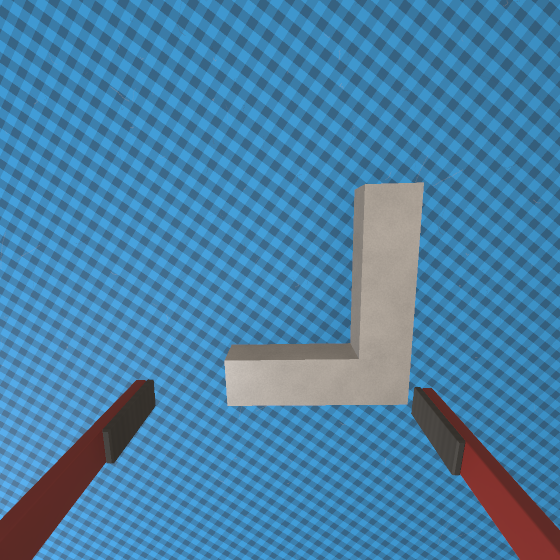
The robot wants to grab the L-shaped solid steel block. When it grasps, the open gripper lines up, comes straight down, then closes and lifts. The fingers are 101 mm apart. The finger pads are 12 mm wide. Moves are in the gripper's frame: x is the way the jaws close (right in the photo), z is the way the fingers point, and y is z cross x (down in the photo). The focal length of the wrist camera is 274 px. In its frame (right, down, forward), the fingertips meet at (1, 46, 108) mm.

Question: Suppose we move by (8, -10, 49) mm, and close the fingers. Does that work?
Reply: No.

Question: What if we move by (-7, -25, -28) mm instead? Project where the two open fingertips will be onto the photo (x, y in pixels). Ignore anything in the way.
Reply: (77, 370) and (443, 380)

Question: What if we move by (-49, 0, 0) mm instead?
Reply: (34, 388) and (287, 396)
